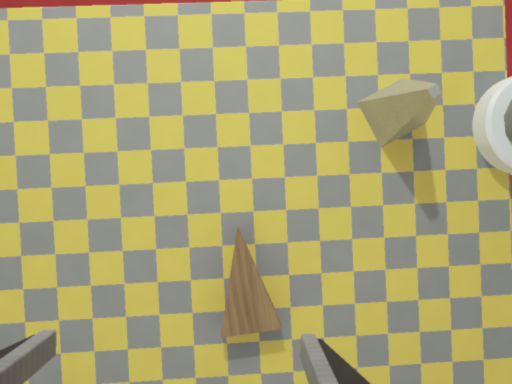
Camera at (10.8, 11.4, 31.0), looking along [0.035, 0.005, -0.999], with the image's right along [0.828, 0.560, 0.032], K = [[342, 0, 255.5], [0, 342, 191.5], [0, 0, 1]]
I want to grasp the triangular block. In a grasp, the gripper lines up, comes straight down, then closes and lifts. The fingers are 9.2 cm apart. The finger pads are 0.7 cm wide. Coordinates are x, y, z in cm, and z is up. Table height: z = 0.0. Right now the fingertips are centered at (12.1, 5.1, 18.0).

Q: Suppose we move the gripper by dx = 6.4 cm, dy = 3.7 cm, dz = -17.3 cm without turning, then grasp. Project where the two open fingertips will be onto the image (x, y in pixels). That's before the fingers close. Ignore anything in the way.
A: (248, 258) and (350, 261)

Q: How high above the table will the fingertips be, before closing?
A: 0.7 cm

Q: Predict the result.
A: A finger hits the triangular block on the way in.
